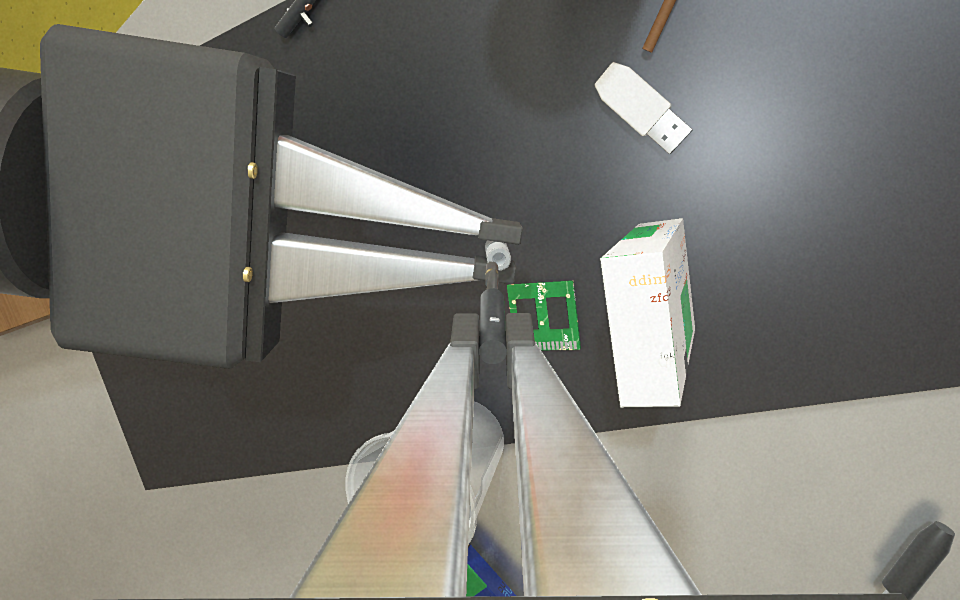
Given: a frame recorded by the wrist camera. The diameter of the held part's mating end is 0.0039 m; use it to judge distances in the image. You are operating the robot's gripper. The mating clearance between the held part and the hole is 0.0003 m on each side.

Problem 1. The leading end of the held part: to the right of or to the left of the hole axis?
Left

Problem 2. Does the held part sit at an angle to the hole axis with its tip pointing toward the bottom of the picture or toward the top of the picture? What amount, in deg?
Up, 9.9°

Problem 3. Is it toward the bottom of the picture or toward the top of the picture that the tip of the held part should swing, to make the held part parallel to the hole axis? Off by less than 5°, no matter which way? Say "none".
Down

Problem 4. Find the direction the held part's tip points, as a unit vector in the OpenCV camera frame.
[0.00, -0.42, 0.91]

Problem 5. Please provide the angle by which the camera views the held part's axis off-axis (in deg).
22.6°

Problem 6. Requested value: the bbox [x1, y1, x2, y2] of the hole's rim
[492, 252, 505, 265]

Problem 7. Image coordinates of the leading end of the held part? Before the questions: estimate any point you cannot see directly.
[491, 267]

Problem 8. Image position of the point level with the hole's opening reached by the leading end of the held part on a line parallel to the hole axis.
[490, 259]

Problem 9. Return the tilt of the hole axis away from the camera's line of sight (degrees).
12.3°

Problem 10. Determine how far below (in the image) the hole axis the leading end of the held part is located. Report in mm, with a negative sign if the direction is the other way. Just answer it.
0

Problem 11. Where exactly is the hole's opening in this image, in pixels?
[499, 259]

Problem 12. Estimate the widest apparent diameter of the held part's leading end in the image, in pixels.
13 px

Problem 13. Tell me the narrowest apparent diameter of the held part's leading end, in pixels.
12 px

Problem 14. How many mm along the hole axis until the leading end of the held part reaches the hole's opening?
Hard to tell from nearly end-on: roughly 0 to 14 mm. A look from the side would help.

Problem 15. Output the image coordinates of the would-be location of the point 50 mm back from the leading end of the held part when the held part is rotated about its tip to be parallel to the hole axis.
[500, 314]

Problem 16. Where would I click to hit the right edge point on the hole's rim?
[505, 259]
